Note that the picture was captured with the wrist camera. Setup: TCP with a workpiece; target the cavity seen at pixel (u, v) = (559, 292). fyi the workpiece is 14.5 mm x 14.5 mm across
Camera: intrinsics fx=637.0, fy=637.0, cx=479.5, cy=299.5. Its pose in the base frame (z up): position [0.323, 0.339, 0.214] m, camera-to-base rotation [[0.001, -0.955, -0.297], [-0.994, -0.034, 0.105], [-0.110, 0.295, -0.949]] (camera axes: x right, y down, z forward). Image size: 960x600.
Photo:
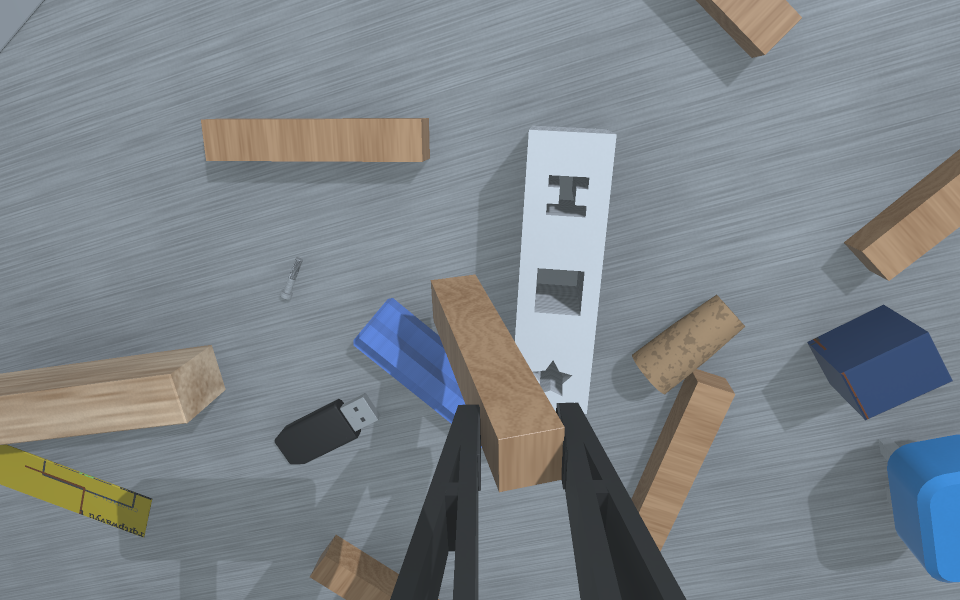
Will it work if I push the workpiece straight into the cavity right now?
No. Swing the workpiece's rear end 22° left and 5° closer to the camera, pivoting on its tip. Twist it 5° clockwise, as seen from its rear end. Move the workpiece 33 mm right and 8 mm closer to the camera. Then guide it straight in.
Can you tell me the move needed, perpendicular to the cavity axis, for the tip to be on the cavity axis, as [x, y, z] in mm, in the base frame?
[0.8, -33.6, 0.0]
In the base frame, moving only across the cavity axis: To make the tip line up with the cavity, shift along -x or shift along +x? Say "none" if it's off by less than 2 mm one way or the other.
none
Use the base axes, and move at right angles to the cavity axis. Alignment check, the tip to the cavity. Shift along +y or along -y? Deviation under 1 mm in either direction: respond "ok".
-y
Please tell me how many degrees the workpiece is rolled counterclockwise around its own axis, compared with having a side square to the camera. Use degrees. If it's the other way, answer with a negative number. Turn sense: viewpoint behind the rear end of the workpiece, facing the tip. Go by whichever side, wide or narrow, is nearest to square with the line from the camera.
-20
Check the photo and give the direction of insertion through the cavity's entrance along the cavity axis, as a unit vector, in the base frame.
[0.00, 0.00, -1.00]
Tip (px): (454,297)
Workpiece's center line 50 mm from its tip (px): (494,382)
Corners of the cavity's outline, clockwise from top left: (537,268), (584,271), (580,315), (534,312)
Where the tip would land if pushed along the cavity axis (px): (457,291)
